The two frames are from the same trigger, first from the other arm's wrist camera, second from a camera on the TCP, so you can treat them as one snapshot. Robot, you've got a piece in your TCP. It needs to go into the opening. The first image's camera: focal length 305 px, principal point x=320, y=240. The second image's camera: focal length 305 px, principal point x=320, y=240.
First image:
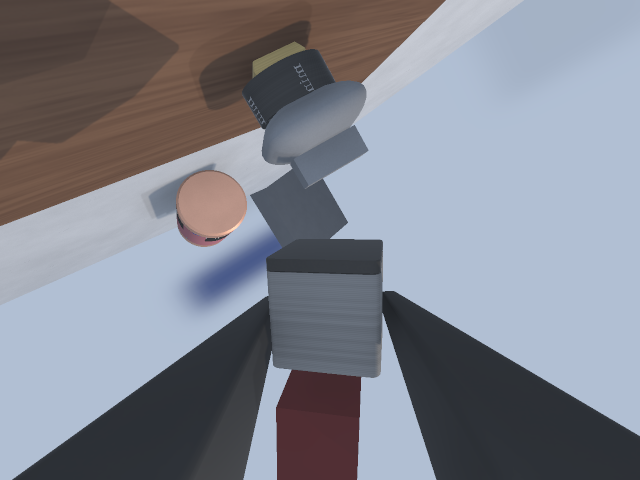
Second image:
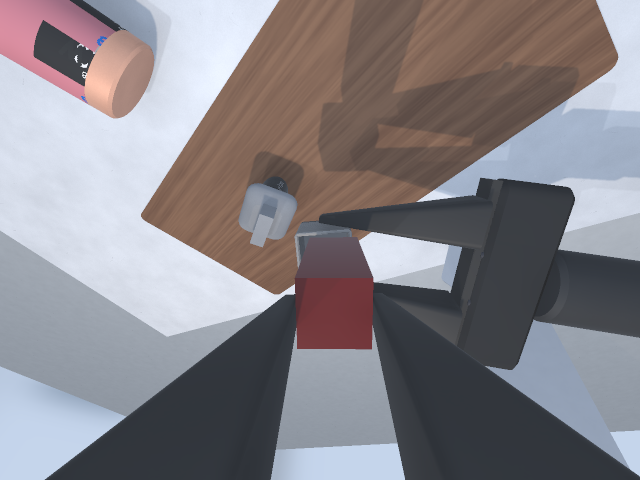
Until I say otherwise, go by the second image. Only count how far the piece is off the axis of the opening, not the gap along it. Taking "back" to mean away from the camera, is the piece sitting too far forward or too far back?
too far forward

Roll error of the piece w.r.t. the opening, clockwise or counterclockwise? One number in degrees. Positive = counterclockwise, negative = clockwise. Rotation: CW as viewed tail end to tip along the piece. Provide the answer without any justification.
-4

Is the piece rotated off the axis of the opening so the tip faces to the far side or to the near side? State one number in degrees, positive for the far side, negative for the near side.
3
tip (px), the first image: x=323, y=385
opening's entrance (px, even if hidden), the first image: x=333, y=345
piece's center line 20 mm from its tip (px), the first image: x=322, y=429
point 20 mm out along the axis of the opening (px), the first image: x=334, y=390
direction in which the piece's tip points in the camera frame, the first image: [0.01, -0.98, -0.19]
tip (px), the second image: x=333, y=260
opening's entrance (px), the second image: x=325, y=258
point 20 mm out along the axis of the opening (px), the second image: x=324, y=269
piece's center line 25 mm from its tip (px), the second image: x=333, y=272
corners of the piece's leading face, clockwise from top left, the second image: x=309, y=237, x=357, y=237, x=356, y=282, x=310, y=282
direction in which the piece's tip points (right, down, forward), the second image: [0.04, -0.21, 0.98]
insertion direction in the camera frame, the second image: [0.04, -0.25, 0.97]
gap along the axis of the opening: 14 mm
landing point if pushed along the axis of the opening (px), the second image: x=333, y=253
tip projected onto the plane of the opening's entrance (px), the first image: x=321, y=352
